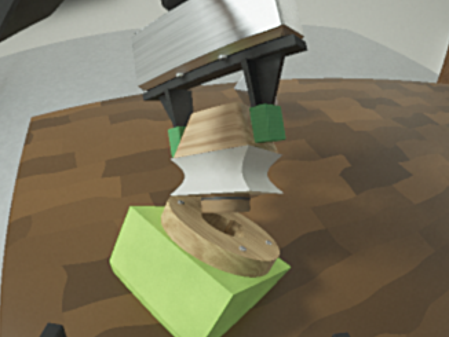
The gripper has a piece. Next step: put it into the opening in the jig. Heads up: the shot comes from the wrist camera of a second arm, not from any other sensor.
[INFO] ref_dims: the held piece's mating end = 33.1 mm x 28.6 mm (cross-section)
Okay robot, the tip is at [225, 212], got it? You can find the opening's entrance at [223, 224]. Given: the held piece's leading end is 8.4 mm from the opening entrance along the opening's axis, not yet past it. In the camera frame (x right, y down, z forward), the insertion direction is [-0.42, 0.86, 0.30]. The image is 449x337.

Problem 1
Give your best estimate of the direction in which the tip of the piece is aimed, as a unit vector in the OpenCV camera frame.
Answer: [0.01, 1.00, -0.01]
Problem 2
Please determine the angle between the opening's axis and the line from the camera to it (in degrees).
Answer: 72°
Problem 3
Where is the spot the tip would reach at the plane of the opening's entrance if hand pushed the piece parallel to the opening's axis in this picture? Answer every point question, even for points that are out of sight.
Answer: [219, 224]
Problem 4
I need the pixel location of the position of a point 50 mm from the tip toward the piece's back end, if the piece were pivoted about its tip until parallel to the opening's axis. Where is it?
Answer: [264, 134]
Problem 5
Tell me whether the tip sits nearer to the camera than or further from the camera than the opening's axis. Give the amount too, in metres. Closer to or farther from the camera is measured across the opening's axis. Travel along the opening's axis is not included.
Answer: Unclear from this view: probably between 0.0100 m nearer and 0.0010 m further. I'd look again from closer, or from another side.
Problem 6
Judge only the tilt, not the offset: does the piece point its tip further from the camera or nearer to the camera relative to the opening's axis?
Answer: Nearer
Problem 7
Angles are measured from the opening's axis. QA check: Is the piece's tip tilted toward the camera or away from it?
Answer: The tip is tilted 15° toward the camera.
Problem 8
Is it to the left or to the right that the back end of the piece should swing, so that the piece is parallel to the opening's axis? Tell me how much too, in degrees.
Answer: Right, 28°
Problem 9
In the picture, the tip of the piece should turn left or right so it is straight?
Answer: left
